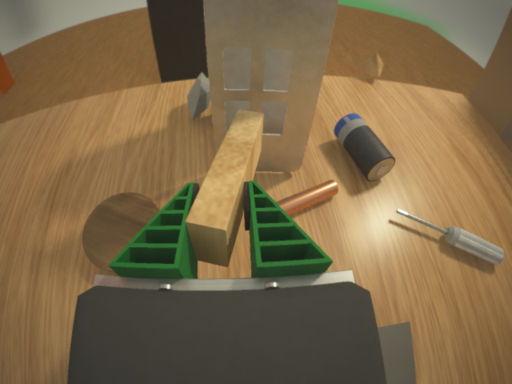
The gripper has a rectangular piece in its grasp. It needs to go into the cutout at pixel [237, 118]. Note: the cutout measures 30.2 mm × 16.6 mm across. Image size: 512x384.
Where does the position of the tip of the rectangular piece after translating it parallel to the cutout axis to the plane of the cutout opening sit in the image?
(250, 112)

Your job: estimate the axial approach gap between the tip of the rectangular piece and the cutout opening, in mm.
20.5

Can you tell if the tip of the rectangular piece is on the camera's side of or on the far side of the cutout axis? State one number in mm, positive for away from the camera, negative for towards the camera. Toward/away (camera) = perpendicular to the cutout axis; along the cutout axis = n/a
-5.4

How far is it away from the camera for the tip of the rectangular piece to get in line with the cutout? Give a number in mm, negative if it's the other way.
5.4

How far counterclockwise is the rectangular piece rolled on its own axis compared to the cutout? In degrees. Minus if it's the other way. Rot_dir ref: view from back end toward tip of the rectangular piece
0

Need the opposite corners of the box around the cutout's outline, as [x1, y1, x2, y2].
[224, 100, 249, 134]

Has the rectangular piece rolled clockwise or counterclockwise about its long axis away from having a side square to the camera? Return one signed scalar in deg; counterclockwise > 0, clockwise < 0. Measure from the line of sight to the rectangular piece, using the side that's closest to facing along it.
15

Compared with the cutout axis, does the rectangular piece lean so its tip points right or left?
Right

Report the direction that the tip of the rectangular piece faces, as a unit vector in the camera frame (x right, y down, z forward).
[0.20, -0.72, 0.66]

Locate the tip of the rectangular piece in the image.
(249, 131)

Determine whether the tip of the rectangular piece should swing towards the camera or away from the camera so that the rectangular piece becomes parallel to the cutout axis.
Towards

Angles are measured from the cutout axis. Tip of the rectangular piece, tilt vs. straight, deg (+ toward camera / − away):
-7°

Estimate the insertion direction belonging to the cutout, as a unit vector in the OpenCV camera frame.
[0.01, -0.82, 0.57]

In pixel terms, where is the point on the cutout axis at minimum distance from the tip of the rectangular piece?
(236, 137)

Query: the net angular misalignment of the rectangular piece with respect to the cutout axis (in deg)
14
